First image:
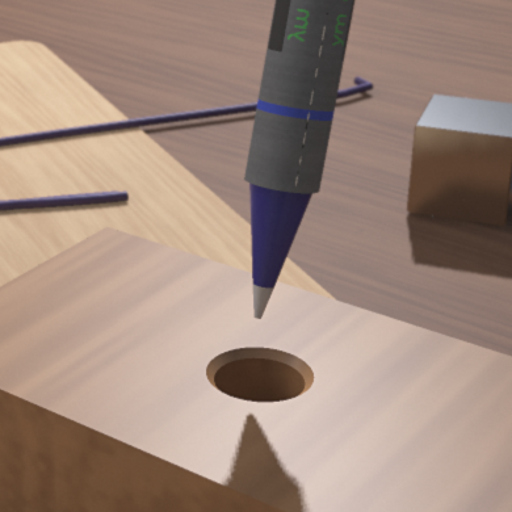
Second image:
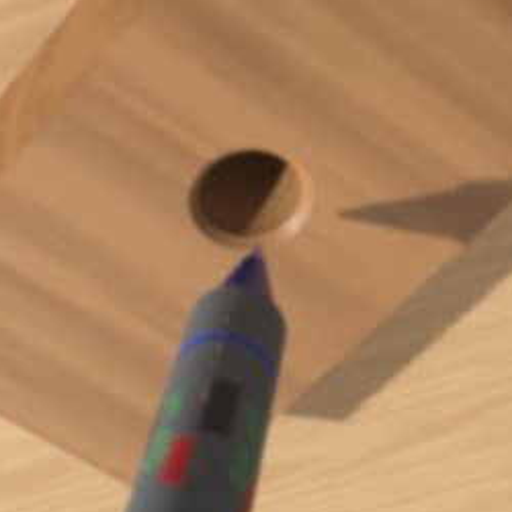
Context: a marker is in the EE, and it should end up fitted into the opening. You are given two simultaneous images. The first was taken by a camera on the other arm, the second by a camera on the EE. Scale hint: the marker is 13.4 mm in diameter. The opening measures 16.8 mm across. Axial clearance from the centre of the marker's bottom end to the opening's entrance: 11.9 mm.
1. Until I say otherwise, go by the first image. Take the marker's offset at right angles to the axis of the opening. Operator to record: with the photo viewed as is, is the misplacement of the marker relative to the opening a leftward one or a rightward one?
Leftward

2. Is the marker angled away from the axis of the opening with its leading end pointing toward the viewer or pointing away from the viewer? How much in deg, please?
14 degrees toward

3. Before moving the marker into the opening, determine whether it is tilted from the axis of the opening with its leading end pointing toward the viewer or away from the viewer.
Toward

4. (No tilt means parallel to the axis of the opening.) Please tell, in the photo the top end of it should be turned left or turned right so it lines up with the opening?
left

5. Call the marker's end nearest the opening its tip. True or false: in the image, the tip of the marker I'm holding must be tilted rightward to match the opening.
True

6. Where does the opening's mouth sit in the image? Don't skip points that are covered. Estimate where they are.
(259, 373)

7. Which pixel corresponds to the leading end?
(257, 317)

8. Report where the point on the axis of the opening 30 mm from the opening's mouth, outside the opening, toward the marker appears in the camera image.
(267, 228)

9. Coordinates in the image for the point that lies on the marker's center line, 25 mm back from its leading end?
(281, 184)

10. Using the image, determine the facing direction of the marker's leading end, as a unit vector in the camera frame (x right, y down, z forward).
[-0.13, 0.97, 0.23]

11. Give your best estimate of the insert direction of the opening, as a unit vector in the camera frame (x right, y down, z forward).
[0.03, 0.90, 0.44]

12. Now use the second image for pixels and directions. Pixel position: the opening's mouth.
(250, 199)

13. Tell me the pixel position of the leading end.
(258, 247)

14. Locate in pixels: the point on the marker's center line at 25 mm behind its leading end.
(237, 328)

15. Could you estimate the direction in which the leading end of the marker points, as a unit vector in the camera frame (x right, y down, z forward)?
[0.23, -0.39, 0.89]

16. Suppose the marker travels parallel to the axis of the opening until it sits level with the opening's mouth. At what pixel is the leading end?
(250, 204)

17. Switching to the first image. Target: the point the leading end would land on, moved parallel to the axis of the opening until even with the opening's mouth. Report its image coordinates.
(254, 373)
